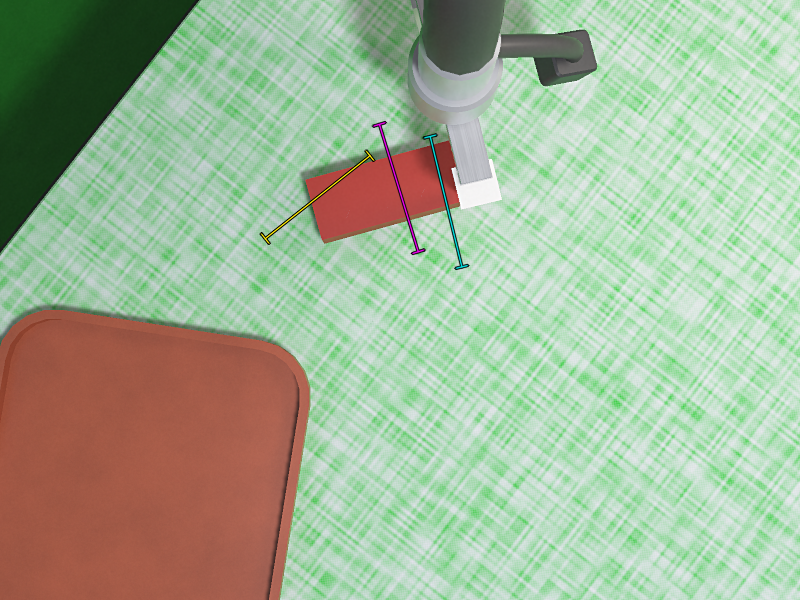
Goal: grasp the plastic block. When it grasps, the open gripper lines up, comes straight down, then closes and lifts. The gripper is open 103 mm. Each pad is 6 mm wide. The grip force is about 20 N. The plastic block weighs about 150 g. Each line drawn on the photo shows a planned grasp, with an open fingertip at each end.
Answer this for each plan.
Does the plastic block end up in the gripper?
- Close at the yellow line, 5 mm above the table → No.
